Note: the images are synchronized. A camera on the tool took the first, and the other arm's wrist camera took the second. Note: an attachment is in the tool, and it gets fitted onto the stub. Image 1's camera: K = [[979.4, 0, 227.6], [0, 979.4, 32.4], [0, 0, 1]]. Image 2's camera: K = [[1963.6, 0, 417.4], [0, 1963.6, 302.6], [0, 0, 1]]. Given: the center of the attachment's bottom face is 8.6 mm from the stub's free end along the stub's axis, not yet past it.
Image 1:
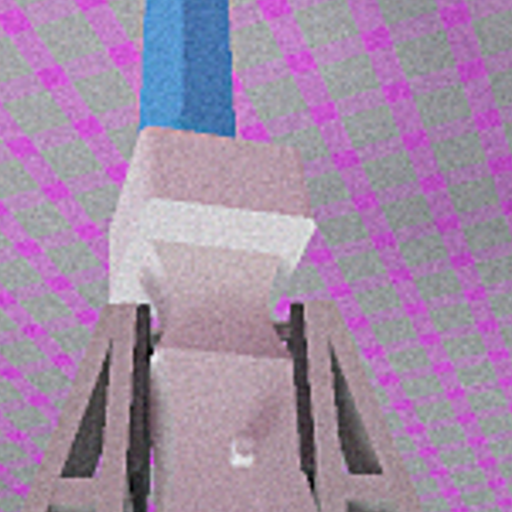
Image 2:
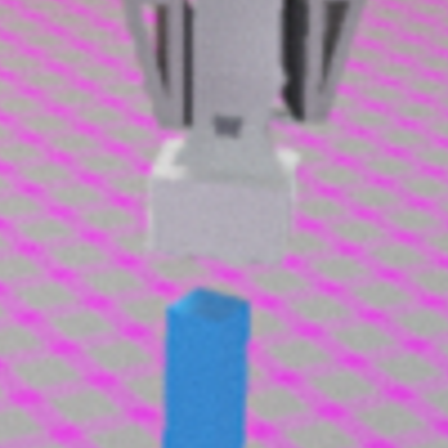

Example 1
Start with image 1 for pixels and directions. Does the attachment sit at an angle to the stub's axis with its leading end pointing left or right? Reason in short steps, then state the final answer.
Leading end at (202, 192)
30 mm back along its center line: (225, 449)
If it were straight, that would be at (208, 459)
The difference has a component of 17.6 px right
At about 11.52 px/mm, that's 17.6 / 11.52 = 1.5 mm
Its back end leans asin(1.5 / 30) = 3° that way, so its leading end points left
Answer: Left
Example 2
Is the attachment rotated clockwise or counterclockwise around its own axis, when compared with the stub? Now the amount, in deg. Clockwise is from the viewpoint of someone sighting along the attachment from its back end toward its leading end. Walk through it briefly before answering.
Across its leading end, its midline runs from (123, 181) to (278, 202)
Matched to the stub, that would run from (138, 158) to (262, 223)
So it's rolled about 25° counterclockwise
Answer: 25 degrees counterclockwise
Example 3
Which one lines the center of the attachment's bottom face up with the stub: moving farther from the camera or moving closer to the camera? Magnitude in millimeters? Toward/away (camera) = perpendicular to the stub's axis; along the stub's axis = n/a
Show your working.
Image 1: leading end at (202, 192), stub at (187, 148)
Image 2: leading end at (221, 238), stub at (208, 304)
Let g be the gap along the axis, d the offset away from image 1's camera, and s the offset to the right in image 1
s ≈ 1.7 mm
In image 1 it looks 4.8 mm out along the axis: 0.74 g + 0.67 d - 0.01 s = 4.8
In image 2 it looks 8.8 mm out along the axis: 0.91 g - 0.41 d + 0.07 s = 8.8
Solving: g = 8.5 mm, d = -2.2 mm
Answer: 2.2 mm farther
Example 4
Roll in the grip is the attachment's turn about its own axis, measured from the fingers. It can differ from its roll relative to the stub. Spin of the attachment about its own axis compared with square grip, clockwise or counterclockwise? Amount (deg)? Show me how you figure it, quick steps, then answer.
Across its leading end, its midline runs from (123, 181) to (278, 202)
Square in the fingers, that would run from (122, 197) to (282, 187)
So it's rolled about 16° clockwise
Answer: 16 degrees clockwise
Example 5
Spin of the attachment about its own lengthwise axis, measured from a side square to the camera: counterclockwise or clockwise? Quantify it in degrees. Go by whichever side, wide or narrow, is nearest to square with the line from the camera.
19 degrees clockwise
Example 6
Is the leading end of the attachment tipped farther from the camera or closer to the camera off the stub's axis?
Farther
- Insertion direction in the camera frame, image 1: [-0.03, -0.65, 0.76]
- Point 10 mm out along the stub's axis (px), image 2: (211, 234)
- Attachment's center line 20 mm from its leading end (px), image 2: (232, 91)
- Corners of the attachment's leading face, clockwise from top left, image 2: (163, 210), (292, 224), (282, 267), (144, 252)
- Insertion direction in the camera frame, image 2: [-0.07, 0.91, 0.41]
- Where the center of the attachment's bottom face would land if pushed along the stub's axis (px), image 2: (219, 296)
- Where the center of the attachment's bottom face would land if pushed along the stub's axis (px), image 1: (201, 135)
